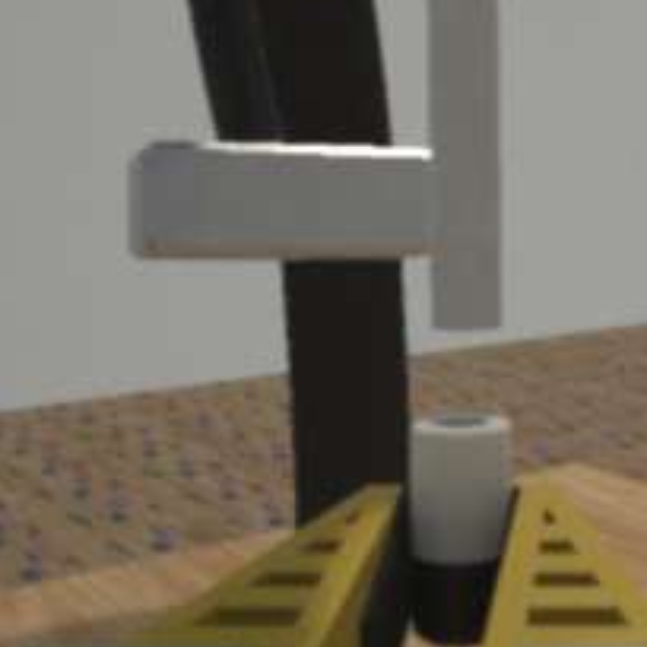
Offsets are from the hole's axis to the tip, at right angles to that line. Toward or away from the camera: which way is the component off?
Toward the camera
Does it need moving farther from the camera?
Yes.
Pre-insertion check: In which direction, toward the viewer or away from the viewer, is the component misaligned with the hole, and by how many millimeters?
Toward the viewer, 26 mm
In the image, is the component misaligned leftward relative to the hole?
No
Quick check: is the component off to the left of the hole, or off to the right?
It's off to the right.
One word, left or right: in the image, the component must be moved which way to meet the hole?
left
